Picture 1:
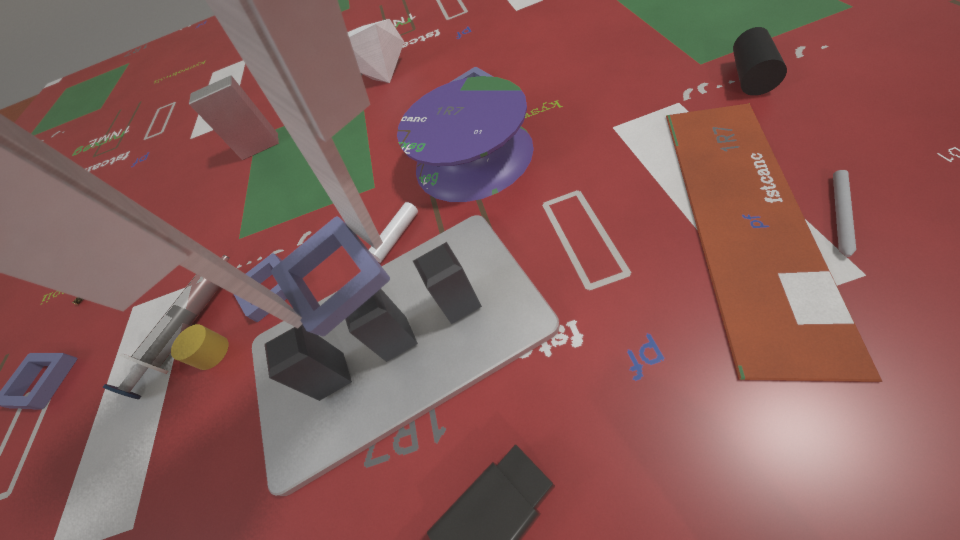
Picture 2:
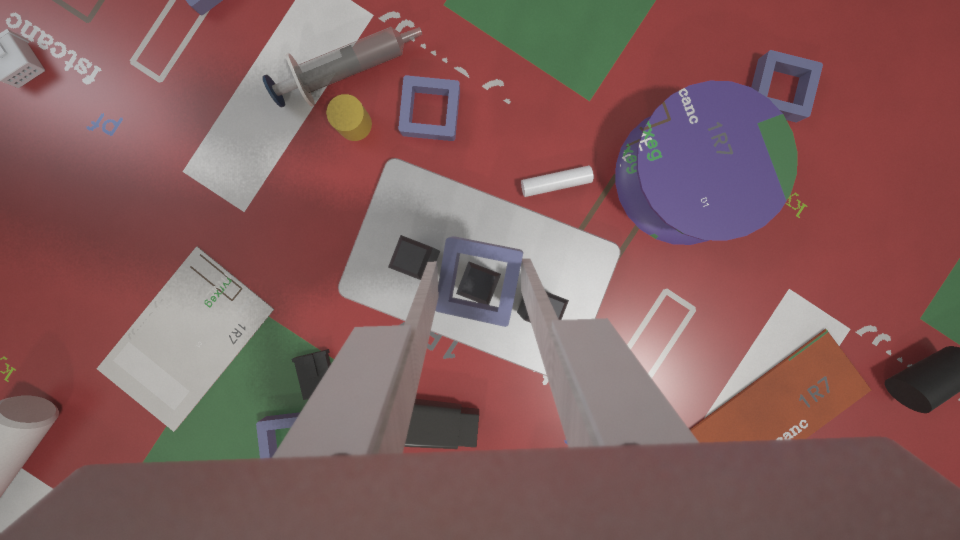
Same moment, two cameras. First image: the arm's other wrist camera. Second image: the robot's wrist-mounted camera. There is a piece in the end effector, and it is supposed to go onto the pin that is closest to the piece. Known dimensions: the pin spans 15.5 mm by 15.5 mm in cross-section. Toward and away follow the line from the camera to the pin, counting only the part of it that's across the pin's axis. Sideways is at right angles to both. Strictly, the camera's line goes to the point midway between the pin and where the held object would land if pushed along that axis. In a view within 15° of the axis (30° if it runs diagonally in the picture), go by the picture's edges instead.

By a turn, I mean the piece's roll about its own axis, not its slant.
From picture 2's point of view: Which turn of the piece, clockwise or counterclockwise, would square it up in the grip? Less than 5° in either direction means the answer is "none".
Counterclockwise
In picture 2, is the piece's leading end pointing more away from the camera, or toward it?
Away
